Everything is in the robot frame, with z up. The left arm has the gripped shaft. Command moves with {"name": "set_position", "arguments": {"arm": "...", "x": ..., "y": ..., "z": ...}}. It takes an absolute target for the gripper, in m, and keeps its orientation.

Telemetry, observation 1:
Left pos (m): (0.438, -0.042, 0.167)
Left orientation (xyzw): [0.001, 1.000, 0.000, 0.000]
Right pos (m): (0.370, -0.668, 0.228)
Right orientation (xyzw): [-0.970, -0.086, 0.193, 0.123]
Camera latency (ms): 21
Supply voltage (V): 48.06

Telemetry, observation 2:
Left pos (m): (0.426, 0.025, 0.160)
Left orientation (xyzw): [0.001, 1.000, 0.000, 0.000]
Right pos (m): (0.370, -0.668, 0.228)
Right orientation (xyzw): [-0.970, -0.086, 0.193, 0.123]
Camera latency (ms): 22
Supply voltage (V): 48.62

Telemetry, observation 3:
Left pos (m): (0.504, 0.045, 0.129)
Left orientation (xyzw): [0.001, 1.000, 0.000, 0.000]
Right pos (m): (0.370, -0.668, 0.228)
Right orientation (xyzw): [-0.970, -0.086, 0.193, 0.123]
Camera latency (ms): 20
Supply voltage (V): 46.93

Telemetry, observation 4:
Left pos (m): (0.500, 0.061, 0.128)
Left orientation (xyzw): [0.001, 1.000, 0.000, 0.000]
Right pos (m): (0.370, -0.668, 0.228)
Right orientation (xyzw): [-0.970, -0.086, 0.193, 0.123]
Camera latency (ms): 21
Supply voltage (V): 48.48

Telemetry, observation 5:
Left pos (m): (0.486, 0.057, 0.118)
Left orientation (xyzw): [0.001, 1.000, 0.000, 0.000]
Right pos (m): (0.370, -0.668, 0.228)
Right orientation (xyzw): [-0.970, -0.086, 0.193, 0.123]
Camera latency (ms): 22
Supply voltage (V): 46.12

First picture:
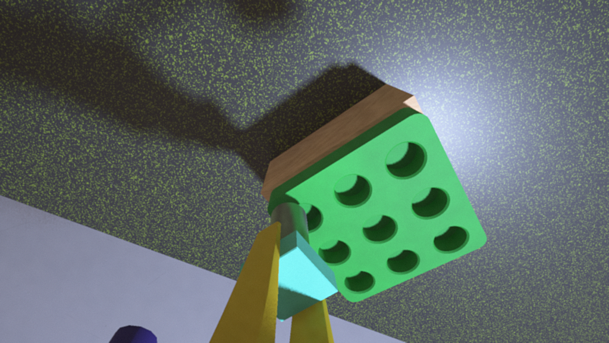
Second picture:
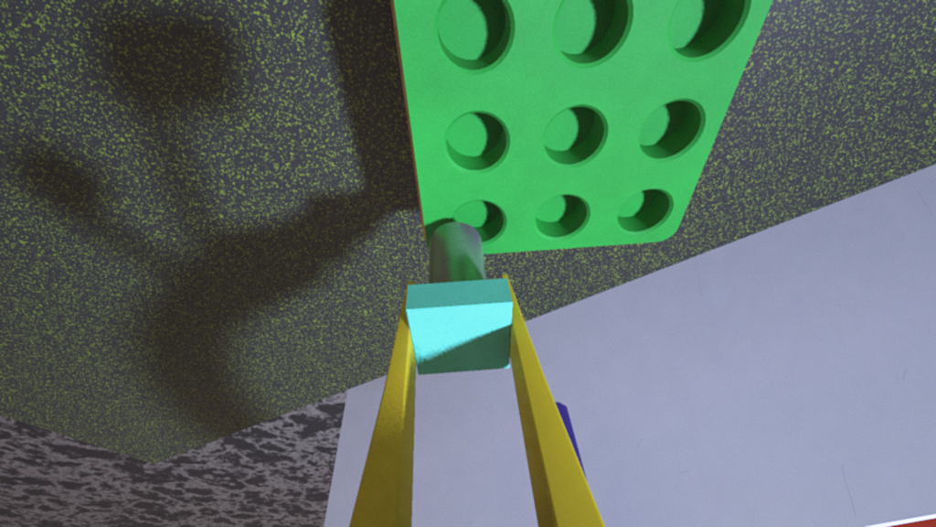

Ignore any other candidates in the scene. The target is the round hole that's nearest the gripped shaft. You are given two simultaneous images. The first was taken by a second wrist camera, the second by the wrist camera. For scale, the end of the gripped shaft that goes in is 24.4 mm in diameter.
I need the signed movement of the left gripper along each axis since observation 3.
(-0.018, 0.012, -0.011)

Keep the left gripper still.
{"name": "set_position", "arguments": {"arm": "left", "x": 0.486, "y": 0.057, "z": 0.118}}

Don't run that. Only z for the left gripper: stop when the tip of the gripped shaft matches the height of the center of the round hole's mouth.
{"name": "set_position", "arguments": {"arm": "left", "x": 0.486, "y": 0.057, "z": 0.111}}
